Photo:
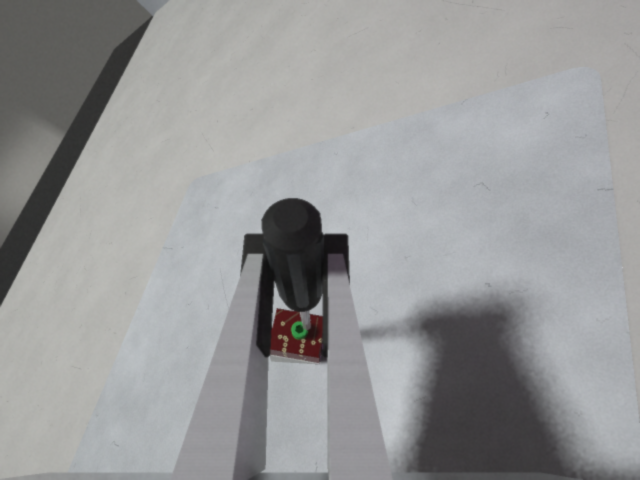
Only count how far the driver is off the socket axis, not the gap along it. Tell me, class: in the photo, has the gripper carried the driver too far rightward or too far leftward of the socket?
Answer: It has carried it too far rightward.

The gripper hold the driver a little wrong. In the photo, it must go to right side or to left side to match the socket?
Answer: Left side
